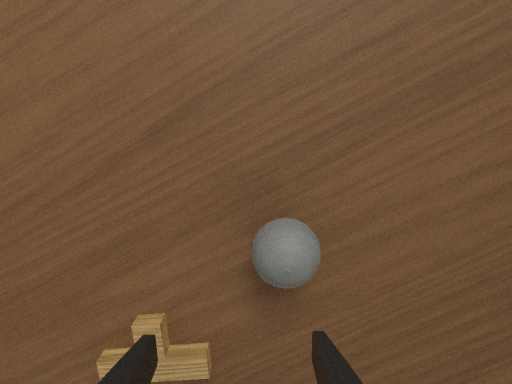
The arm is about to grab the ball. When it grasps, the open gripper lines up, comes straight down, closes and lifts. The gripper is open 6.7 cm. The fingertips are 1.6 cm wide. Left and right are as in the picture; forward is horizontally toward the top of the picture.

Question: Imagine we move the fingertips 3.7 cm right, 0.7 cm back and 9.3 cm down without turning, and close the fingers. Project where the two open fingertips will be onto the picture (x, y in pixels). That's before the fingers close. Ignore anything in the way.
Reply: [247, 263] and [336, 262]

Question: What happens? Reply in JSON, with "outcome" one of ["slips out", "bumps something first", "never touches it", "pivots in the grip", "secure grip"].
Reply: {"outcome": "secure grip"}

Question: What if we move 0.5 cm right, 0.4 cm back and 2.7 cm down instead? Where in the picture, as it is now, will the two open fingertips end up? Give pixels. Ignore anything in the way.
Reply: [184, 316] and [311, 313]
